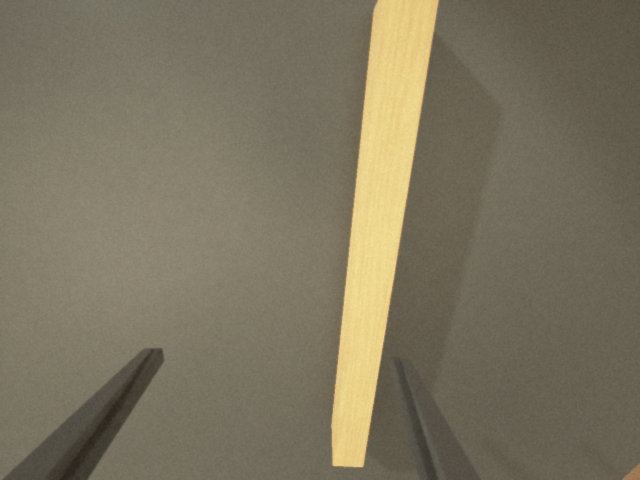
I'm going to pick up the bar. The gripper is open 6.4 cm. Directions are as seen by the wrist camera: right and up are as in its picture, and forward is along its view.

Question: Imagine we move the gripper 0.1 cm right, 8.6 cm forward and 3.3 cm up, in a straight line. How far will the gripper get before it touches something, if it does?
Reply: About 7.7 cm
